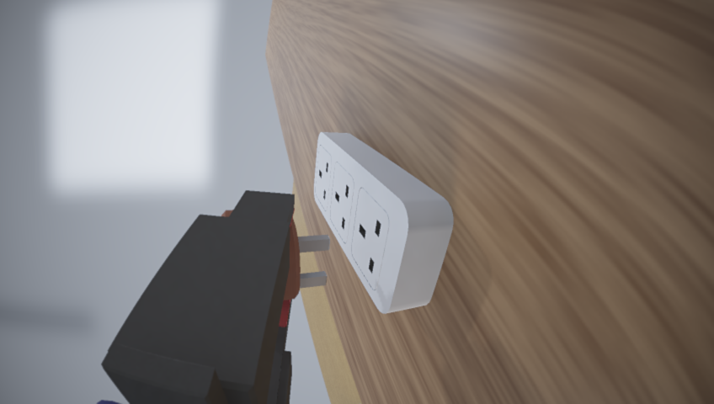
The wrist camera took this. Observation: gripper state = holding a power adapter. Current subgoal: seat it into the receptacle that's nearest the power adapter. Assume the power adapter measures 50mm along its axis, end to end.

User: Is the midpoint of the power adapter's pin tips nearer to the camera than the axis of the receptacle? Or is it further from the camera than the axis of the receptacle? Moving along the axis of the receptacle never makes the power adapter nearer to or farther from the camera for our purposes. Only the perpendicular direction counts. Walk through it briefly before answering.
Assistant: Tip at [322, 250], receptacle at [367, 238]
Gap along the axis ≈ 23.2 mm
Pushed straight in, it lands at [364, 246]
Its miss has a component of 3.9 px further from the camera
Scale that way ≈ 0.72 px/mm
Offset = 3.9 / 0.72 = 5.4 mm
Answer: further
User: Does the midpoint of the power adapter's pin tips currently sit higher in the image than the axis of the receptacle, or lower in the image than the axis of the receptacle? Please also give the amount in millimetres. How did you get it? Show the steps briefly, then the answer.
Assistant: Tip at [322, 250], receptacle at [367, 238]
Gap along the axis ≈ 23.2 mm
Pushed straight in, it lands at [364, 246]
Its miss has a component of 8.2 px toward the bottom of the picture
Scale that way ≈ 1.88 px/mm
Offset = 8.2 / 1.88 = 4.4 mm
Answer: 4.4 mm lower
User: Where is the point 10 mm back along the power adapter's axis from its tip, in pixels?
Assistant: [303, 251]
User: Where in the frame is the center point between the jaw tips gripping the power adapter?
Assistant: [271, 245]
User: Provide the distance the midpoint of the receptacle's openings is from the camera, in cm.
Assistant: 16.3 cm
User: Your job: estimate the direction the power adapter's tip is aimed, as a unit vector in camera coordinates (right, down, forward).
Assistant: [0.93, -0.04, 0.36]
